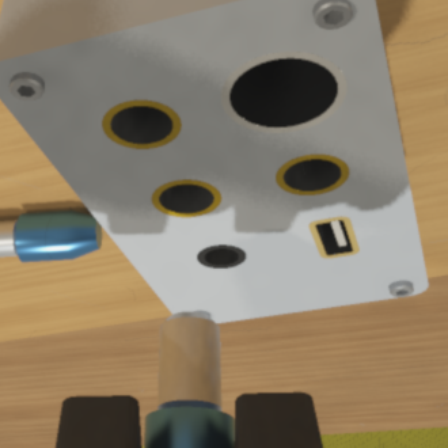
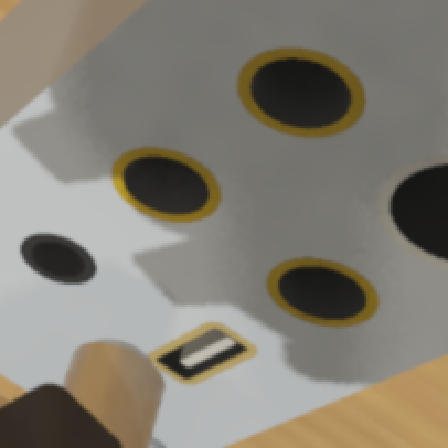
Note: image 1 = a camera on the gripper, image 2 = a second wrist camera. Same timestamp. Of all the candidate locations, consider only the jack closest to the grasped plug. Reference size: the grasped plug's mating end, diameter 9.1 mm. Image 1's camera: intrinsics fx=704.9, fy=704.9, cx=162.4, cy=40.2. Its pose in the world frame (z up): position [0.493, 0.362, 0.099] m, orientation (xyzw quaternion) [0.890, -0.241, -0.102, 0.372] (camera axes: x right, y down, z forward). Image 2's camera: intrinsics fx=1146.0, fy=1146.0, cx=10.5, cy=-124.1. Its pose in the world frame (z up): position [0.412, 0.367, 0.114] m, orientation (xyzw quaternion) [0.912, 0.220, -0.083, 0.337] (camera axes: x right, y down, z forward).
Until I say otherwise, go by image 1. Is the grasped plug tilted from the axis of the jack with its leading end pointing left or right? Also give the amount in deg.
2° right
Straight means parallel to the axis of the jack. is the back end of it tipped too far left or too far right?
left
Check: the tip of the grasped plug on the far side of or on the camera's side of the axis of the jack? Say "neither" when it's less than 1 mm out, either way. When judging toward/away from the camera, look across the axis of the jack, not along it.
neither
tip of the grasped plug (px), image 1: (189, 319)
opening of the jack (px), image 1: (186, 199)
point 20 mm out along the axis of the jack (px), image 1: (189, 311)
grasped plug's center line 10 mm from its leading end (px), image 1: (189, 389)
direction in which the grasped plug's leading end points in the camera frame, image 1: [0.03, -0.74, 0.67]
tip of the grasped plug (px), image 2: (122, 359)
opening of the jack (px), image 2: (165, 185)
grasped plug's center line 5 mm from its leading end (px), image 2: (107, 407)
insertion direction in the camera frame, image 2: [0.30, -0.58, 0.76]
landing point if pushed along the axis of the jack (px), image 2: (165, 186)
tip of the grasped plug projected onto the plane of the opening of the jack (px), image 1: (186, 199)
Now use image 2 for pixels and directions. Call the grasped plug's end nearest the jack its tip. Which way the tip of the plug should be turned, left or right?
It should be turned to the left.
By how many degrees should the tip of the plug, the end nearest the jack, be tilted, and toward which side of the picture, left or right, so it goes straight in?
3° to the left
